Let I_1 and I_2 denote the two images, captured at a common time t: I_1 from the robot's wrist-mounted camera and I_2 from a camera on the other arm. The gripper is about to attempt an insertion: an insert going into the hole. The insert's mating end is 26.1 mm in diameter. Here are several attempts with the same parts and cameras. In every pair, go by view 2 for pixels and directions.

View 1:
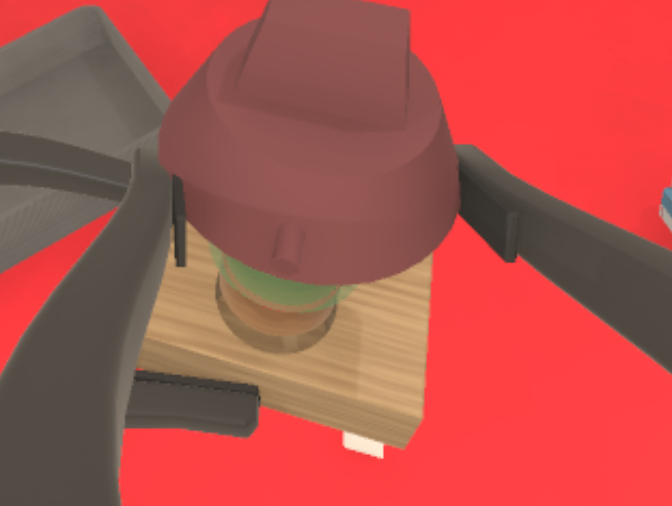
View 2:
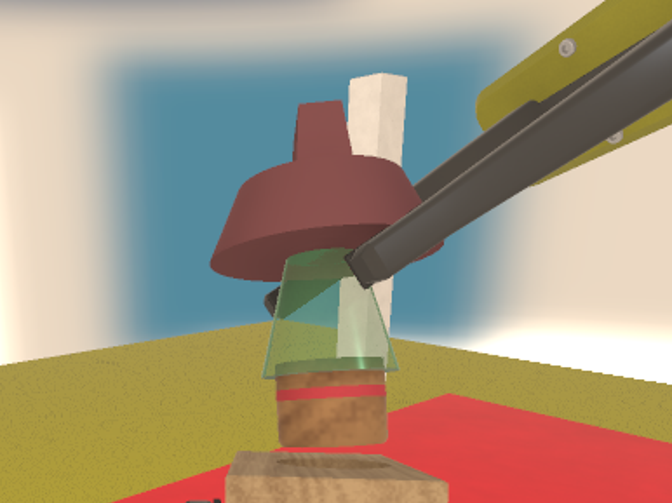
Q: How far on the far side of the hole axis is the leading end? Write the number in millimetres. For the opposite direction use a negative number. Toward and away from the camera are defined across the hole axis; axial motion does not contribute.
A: -0.2
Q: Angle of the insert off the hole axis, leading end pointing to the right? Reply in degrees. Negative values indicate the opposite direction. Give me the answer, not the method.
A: +4
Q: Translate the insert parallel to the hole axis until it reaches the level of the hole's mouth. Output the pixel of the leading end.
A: (332, 463)

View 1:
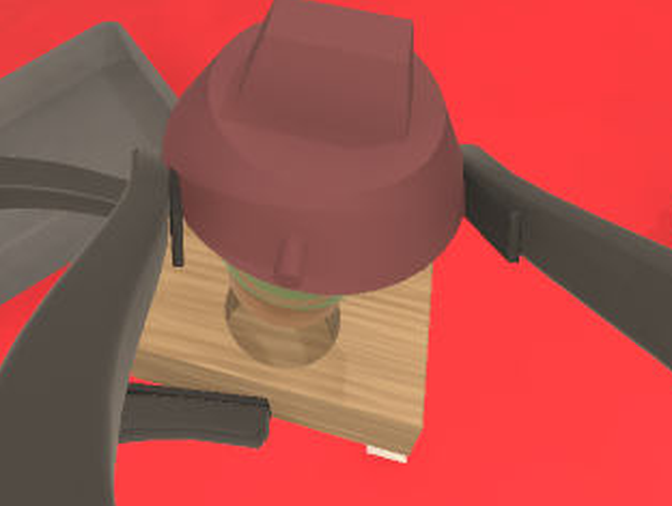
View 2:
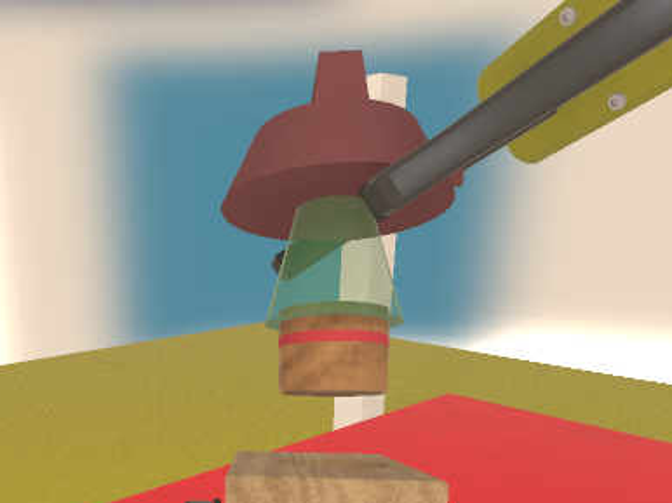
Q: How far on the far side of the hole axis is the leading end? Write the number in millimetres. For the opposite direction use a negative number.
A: -0.4
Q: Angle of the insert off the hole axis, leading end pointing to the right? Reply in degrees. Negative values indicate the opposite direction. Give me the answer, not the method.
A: +1
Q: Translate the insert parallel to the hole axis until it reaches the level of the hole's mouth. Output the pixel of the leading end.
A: (331, 463)
